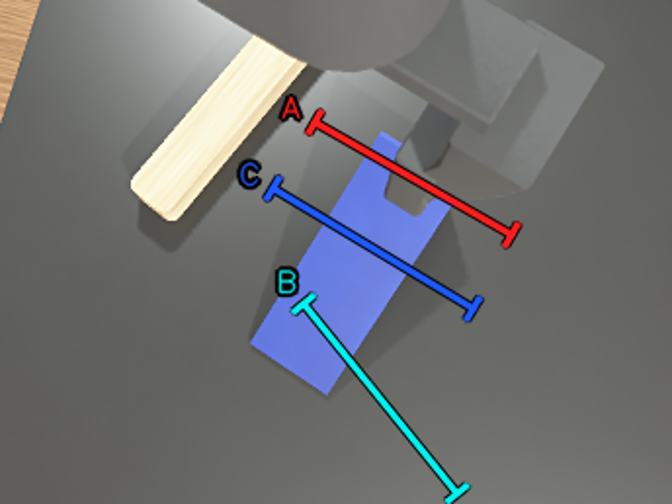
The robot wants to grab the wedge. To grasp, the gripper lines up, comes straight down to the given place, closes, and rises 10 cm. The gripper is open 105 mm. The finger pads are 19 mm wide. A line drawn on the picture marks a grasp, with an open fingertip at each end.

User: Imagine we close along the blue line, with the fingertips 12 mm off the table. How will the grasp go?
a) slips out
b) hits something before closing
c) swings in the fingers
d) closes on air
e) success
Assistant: e
